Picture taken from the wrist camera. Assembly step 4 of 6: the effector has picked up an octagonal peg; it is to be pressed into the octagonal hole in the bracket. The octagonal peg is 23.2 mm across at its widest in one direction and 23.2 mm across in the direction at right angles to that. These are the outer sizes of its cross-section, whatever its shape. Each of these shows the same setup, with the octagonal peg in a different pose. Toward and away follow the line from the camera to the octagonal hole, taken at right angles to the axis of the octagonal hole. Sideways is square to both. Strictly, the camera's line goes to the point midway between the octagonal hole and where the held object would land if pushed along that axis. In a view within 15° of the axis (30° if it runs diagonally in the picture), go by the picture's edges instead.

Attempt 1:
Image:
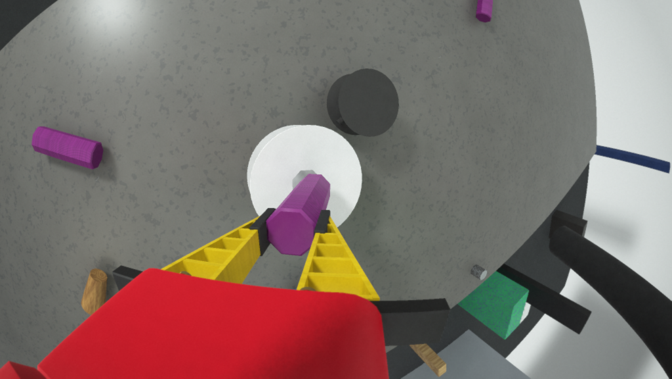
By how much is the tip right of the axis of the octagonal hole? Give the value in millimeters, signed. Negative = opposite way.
2.0
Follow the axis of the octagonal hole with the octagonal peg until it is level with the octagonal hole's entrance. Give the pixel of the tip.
[309, 184]
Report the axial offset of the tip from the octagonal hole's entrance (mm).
15.4 mm

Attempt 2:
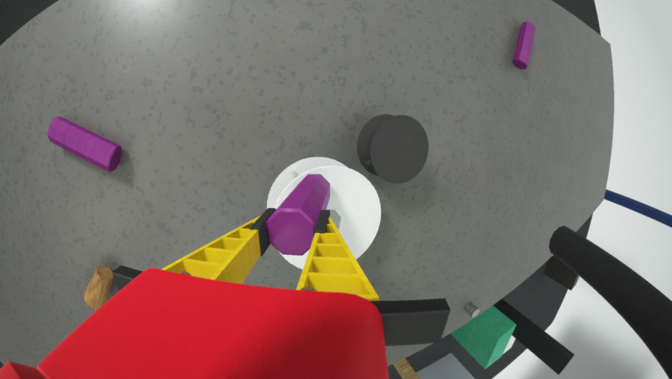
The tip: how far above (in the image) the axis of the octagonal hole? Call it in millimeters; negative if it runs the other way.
31.0
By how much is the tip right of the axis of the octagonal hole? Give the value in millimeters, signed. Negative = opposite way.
-10.4
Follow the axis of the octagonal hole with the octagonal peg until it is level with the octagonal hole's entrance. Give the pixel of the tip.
[313, 187]
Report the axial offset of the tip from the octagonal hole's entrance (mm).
4.3 mm

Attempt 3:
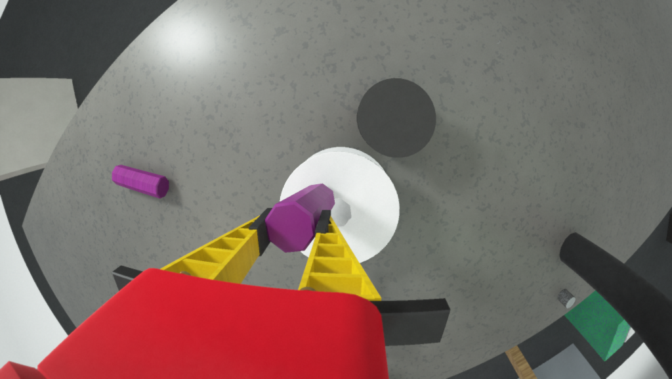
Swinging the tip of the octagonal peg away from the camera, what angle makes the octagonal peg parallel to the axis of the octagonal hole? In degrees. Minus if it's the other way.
-6
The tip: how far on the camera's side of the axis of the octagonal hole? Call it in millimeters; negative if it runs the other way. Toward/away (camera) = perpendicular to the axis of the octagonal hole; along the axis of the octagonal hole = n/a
8.3
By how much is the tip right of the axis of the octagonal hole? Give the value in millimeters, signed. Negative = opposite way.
-15.3
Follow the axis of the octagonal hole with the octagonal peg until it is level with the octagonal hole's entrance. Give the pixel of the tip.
[319, 197]
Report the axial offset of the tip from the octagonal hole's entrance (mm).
3.9 mm

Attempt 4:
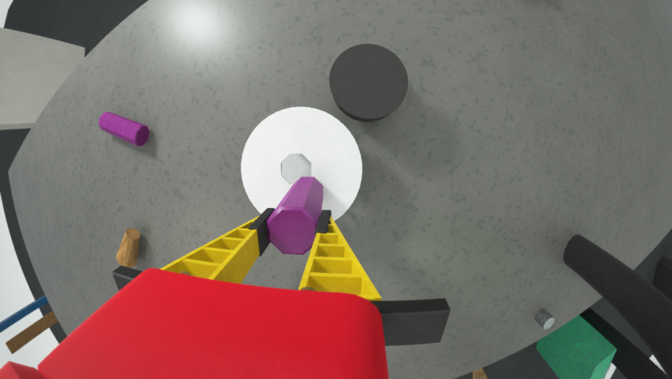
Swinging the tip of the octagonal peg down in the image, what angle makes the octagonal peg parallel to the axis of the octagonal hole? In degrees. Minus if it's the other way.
3
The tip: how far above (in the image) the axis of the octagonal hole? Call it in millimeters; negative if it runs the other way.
-16.7
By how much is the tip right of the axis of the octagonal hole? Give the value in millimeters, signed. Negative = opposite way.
9.2
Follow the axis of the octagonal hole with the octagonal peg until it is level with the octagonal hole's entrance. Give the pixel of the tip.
[308, 191]
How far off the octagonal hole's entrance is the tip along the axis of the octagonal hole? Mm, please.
Can't tell exactly from nearly end-on: about 0 to 13 mm. A side view would settle it.

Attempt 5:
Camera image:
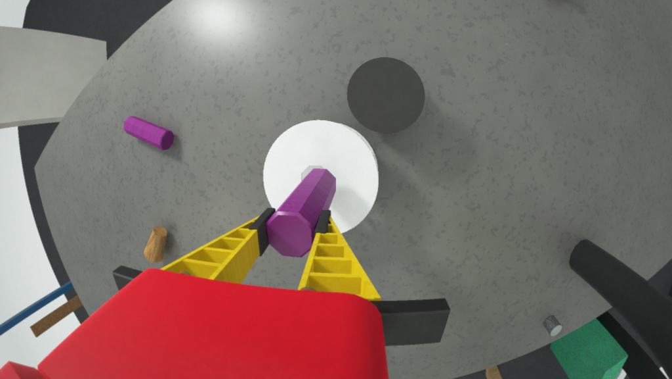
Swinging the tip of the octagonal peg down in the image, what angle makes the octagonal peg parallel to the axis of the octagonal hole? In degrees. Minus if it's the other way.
5
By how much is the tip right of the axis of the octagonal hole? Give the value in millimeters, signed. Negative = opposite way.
7.1
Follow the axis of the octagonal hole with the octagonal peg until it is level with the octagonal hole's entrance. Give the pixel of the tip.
[324, 180]
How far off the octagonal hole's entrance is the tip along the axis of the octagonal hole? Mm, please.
Can't tell exactly at this size: about 3 to 25 mm. A closer look would help.

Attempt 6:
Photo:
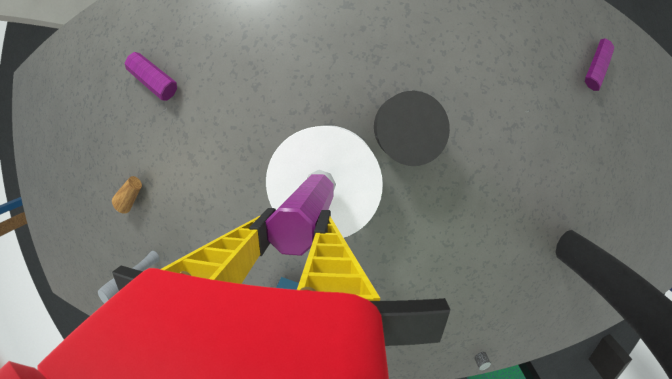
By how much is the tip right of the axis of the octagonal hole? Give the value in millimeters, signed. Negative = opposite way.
0.0
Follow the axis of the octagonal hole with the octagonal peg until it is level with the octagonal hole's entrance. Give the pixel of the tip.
[320, 185]
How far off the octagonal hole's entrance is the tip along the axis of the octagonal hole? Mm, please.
Can't tell exactly at this size: about 3 to 25 mm. A closer look would help.

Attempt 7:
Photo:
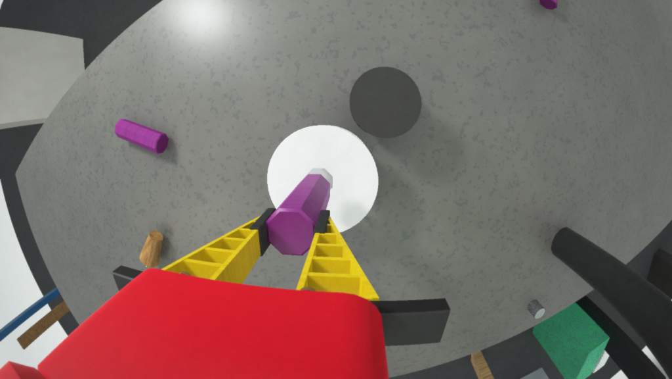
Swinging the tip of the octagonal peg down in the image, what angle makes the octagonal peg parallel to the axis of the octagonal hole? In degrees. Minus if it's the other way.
0
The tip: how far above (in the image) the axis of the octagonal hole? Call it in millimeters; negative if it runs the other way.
0.0
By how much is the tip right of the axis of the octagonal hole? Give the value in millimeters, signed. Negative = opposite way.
0.0
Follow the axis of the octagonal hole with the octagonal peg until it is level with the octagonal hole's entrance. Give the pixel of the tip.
[318, 182]
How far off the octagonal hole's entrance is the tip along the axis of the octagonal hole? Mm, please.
Can't tell exactly from nearly end-on: about 14 to 37 mm. A side view would settle it.

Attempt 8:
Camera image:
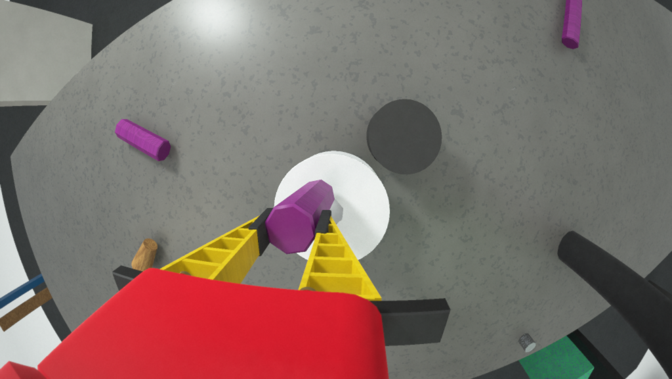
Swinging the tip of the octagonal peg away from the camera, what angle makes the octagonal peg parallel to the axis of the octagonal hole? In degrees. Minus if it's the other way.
-1
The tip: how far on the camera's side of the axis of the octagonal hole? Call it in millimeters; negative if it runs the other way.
13.4
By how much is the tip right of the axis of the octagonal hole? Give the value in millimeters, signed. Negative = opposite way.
-11.9
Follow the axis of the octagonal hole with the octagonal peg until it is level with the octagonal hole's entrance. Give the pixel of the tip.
[320, 192]
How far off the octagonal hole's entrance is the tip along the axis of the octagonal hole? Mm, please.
Can't tell exactly at this size: about 1 to 23 mm. A closer look would help.
